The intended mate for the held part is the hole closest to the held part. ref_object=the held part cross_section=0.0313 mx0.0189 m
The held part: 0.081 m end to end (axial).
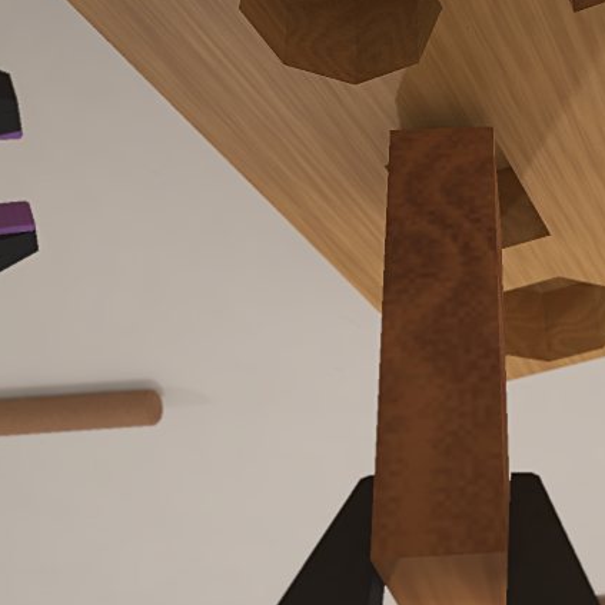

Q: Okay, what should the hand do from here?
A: Swing the held part's tail end 2° to the right, pivoting on its leading end. Twist it 19° anticlockwise, as seen from its tail end. Shift the held part 4.5 mm to the right and 11.4 mm further from the camera. Then push it straight in.
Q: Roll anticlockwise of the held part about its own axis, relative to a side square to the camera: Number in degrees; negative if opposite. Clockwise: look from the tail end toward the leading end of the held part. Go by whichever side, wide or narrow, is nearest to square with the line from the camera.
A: 6
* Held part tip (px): [450, 185]
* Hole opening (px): [473, 202]
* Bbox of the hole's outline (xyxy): [383, 131, 551, 261]
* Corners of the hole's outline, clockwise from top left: [383, 165], [491, 131], [551, 235], [457, 261]
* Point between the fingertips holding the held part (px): [452, 481]
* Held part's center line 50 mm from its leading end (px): [449, 408]
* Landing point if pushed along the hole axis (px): [449, 166]
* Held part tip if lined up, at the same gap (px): [474, 220]
